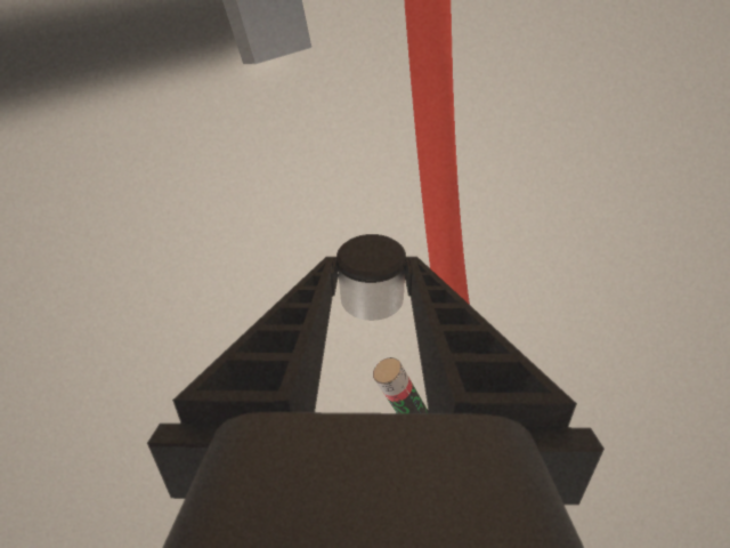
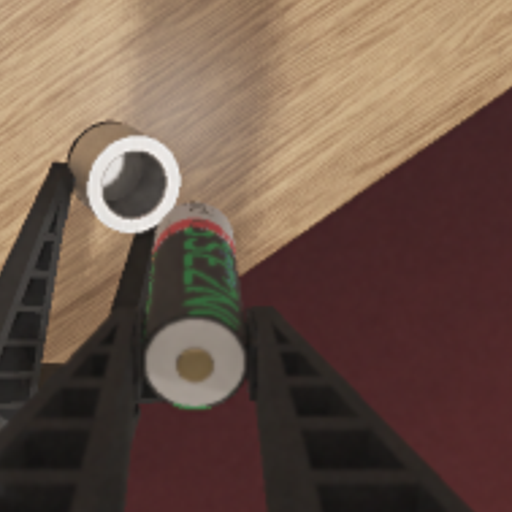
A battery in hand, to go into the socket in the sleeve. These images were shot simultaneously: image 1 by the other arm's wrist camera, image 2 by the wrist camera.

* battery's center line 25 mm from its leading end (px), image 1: [400, 391]
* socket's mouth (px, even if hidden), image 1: [372, 296]
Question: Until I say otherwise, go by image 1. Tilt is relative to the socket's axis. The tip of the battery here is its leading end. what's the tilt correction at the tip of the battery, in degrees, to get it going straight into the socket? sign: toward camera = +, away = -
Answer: +4.9°
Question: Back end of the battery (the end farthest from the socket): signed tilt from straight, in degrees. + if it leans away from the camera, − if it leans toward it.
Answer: -4.9°
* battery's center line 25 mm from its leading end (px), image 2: [194, 274]
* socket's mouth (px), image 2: [134, 185]
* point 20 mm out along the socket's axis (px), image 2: [155, 201]
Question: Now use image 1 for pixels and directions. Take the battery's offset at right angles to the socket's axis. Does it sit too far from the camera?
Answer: Yes.
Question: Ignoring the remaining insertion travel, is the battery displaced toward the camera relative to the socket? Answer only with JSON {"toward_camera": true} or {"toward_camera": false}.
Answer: {"toward_camera": false}
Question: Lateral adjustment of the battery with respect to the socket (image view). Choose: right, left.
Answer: Left
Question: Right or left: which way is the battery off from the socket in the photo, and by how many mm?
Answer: Right, 8.6 mm
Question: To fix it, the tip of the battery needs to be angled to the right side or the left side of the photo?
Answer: It needs to be angled to the right side.
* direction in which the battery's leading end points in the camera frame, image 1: [-0.42, -0.76, -0.50]
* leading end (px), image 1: [386, 369]
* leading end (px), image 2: [194, 239]
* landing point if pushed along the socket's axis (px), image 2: [112, 176]
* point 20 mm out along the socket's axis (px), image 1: [372, 322]
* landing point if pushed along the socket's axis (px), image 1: [388, 293]
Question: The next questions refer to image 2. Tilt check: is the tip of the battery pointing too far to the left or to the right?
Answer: right
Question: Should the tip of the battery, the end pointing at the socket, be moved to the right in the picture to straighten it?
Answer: No
